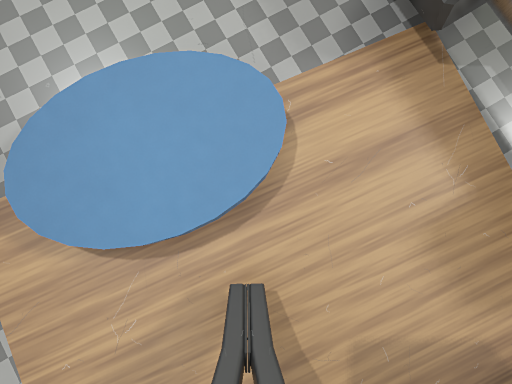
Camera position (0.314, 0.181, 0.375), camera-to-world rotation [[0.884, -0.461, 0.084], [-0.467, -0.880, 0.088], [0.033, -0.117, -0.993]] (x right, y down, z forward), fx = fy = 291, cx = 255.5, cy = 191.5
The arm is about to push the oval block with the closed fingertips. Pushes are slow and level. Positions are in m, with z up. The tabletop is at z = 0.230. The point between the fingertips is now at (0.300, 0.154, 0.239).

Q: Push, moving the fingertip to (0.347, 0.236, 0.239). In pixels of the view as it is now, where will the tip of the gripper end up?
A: (255, 93)

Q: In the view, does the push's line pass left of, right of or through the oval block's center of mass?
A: Right of it

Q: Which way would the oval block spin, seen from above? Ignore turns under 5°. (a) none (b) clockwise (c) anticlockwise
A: c

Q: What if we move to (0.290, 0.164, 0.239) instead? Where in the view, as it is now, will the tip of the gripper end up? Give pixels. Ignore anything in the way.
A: (217, 286)
